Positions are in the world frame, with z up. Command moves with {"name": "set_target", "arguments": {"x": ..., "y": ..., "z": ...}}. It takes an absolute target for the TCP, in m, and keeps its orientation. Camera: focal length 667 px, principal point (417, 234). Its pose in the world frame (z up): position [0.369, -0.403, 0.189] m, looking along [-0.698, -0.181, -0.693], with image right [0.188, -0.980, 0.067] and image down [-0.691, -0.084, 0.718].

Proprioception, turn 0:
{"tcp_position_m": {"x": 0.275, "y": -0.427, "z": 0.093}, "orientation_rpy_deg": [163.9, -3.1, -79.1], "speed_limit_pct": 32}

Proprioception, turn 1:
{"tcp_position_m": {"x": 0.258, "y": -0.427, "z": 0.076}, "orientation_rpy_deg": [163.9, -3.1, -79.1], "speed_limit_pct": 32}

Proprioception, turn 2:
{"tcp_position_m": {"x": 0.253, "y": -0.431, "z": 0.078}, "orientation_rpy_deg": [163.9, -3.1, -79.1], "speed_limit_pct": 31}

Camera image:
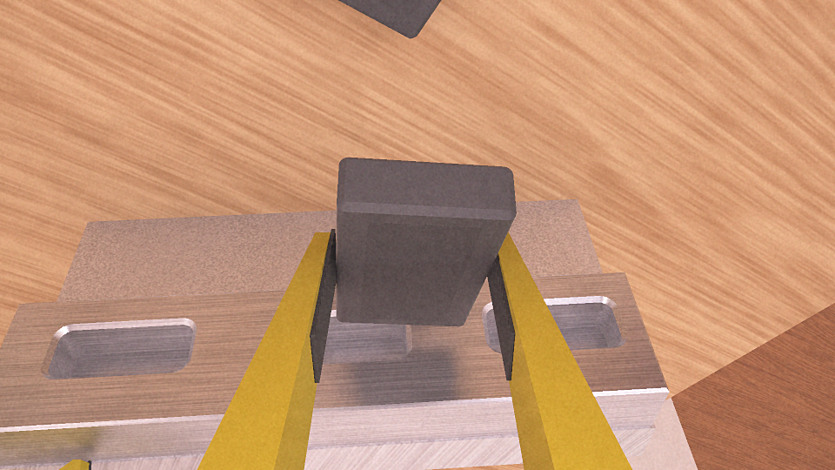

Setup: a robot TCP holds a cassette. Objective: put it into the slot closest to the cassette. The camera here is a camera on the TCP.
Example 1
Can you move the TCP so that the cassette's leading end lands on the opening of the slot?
{"name": "set_target", "arguments": {"x": 0.235, "y": -0.416, "z": 0.077}}
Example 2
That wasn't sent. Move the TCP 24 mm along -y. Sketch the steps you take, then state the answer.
Now at {"x": 0.253, "y": -0.431, "z": 0.078}
Move by {"x": 0.000, "y": -0.024, "z": 0.000}
x: 0.253 + 0.000 = 0.253
y: -0.431 - 0.024 = -0.455
z: 0.078 + 0.000 = 0.078
So: {"name": "set_target", "arguments": {"x": 0.253, "y": -0.455, "z": 0.078}}
